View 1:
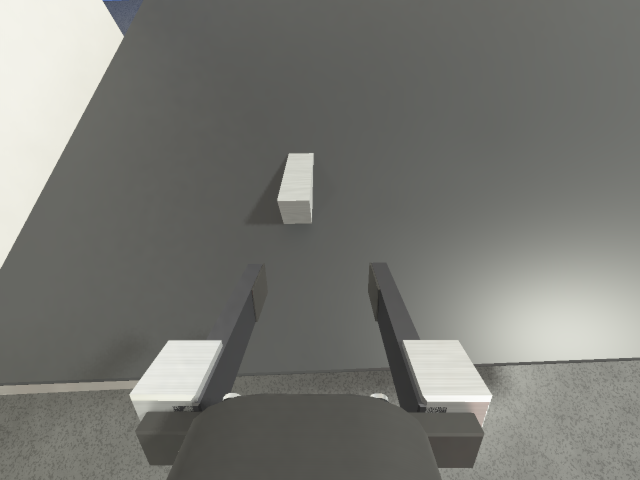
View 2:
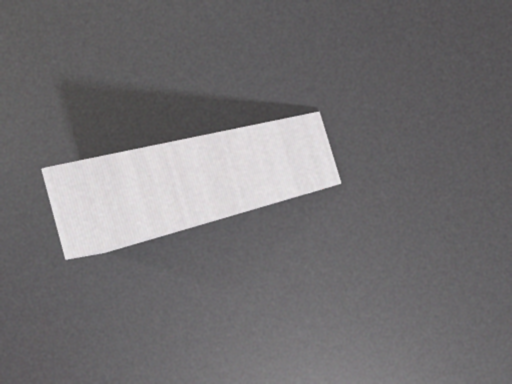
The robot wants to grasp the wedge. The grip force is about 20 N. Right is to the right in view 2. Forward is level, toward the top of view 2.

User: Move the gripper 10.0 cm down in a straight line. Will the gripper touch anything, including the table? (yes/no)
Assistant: no
